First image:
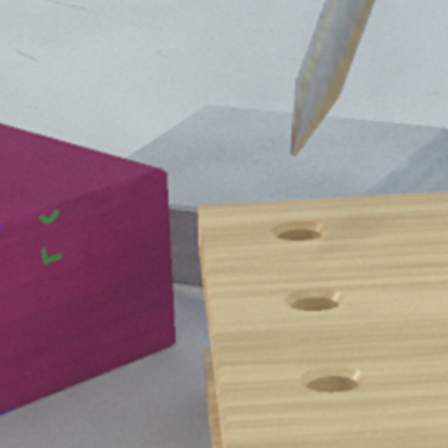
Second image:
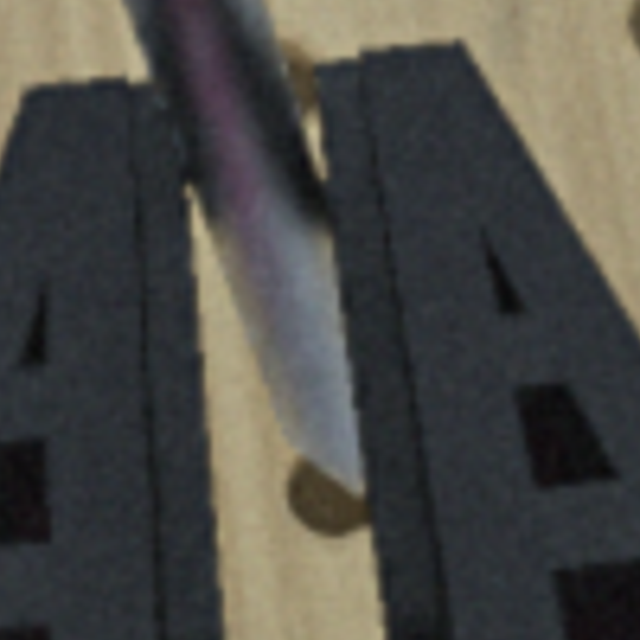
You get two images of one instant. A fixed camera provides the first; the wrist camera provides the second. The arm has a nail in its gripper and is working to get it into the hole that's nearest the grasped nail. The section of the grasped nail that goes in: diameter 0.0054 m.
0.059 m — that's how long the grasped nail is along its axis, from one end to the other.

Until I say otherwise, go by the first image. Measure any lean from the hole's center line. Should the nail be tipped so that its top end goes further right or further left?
left
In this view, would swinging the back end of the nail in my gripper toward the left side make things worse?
No
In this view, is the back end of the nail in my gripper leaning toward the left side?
No
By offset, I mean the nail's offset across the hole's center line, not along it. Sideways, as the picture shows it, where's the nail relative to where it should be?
Too far left
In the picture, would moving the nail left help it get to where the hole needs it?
No
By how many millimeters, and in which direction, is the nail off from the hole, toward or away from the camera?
1.0 mm toward the camera
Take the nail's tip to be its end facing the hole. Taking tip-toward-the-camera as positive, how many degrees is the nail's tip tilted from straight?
8 degrees
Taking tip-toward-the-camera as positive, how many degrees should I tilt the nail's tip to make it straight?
-8 degrees
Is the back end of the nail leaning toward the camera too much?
No
